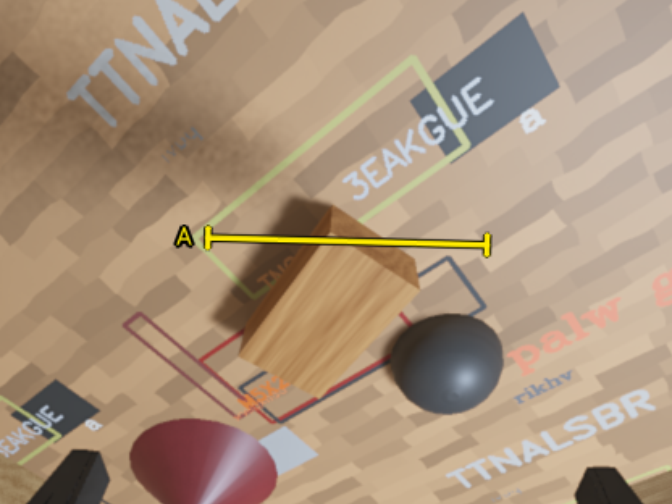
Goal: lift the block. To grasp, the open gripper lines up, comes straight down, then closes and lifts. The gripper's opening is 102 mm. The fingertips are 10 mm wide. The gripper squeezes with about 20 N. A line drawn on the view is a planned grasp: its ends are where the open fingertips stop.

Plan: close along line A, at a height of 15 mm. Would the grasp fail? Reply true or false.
true
